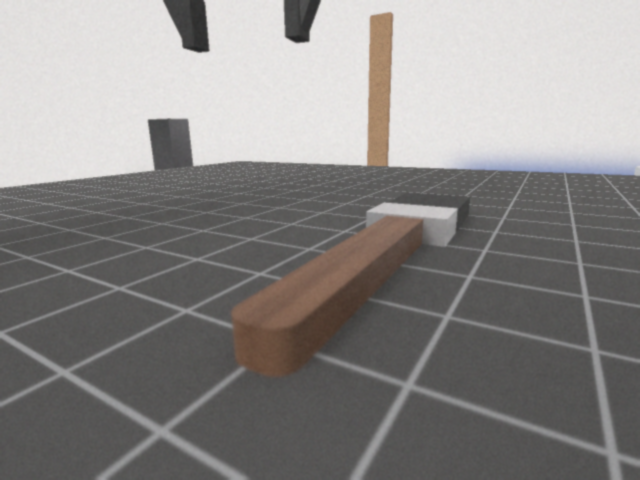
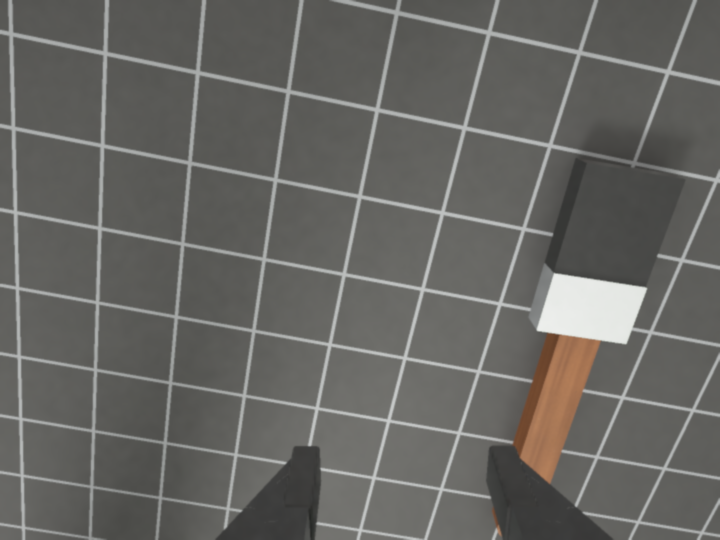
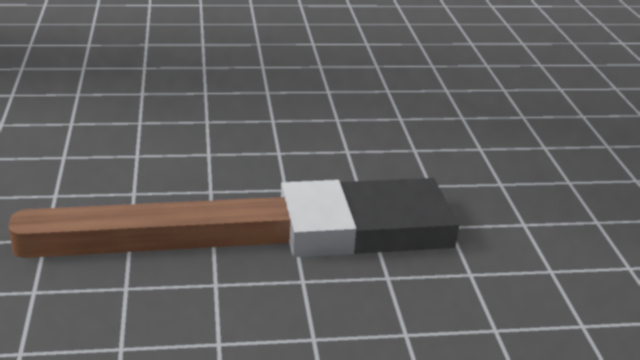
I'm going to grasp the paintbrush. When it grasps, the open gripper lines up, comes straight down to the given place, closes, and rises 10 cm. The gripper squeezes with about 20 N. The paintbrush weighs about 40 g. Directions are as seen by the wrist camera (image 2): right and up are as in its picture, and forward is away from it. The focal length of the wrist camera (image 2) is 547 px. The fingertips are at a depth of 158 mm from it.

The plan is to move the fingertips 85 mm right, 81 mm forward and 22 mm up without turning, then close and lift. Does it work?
Yes.
